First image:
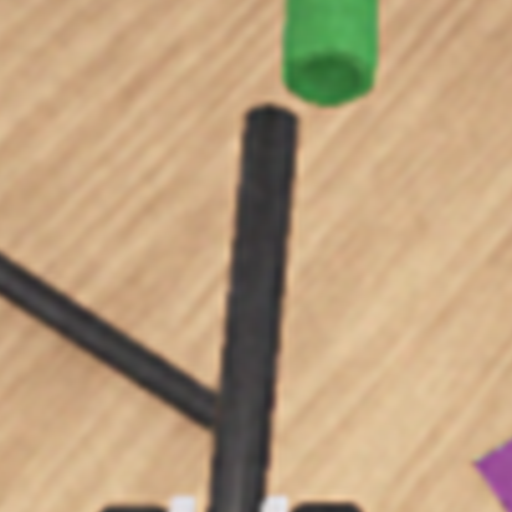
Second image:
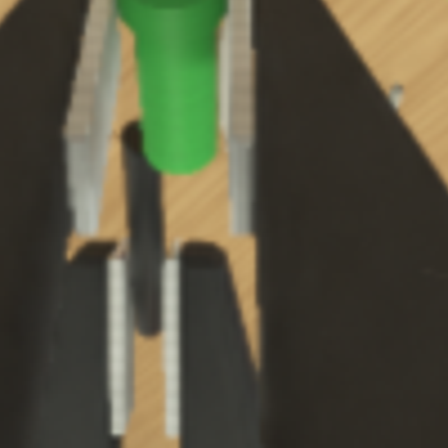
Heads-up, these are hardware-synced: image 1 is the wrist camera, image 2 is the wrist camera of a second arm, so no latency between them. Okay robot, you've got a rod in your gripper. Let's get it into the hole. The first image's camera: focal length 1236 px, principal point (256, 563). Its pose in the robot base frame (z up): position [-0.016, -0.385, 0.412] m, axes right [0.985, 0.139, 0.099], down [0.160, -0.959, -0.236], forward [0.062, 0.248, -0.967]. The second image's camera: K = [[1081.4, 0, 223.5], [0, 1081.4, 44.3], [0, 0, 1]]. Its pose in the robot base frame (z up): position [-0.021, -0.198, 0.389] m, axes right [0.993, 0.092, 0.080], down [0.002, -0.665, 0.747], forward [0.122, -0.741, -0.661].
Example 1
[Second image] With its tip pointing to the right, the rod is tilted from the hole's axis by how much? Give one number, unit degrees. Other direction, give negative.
2
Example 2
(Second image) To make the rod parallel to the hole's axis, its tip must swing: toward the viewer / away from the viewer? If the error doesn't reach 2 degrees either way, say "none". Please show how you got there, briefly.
Tip at (141, 135)
50 mm back along its center line: (148, 289)
If it were straight, that would be at (160, 326)
The difference has a component of 36.8 px away from the viewer
At about 5.36 px/mm, that's 36.8 / 5.36 = 6.9 mm
Its tail end leans asin(6.9 / 50) = 8° that way, so its tip points toward the viewer
Answer: Away
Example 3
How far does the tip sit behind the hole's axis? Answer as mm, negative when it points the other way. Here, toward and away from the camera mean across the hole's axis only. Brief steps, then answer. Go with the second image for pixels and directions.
The second image: tip at (141, 135), hole at (181, 147)
The first image: tip at (272, 116), hole at (328, 79)
Let g be the gap along the axis, d the offset away from the second image's camera, and s the offset to the right in the second image
s ≈ -5.0 mm
In the second image it looks -1.8 mm out along the axis: 0.62 g - 0.79 d - 0.02 s = -1.8
In the first image it looks 3.5 mm out along the axis: 0.79 g + 0.6 d + 0.1 s = 3.5
Solving: g = 2.0 mm, d = 4.0 mm
Answer: 4.0
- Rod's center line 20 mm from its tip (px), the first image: (254, 308)
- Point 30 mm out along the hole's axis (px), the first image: (320, 361)
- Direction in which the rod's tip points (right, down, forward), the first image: [0.09, -0.99, 0.15]
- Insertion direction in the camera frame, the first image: [0.04, -0.96, 0.28]
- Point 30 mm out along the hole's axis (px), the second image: (188, 273)
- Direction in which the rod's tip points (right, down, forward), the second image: [0.04, -0.59, -0.81]
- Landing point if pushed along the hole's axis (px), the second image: (140, 125)
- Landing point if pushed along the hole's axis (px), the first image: (273, 99)
